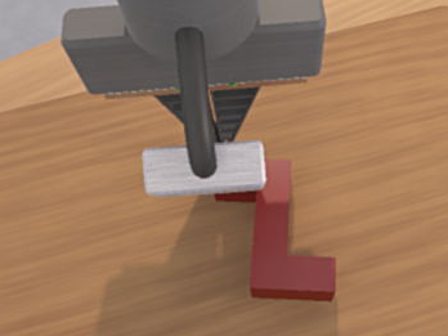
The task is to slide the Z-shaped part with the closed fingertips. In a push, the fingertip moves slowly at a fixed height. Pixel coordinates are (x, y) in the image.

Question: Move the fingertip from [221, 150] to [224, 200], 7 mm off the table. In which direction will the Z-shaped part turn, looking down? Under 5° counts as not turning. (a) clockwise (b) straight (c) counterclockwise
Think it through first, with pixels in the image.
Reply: In the image, it goes mostly down.
The center of mass is at [271, 227].
The push's line passes left of the center of mass.
Pushing down, left of the center of mass, turns it counterclockwise.
Answer: c
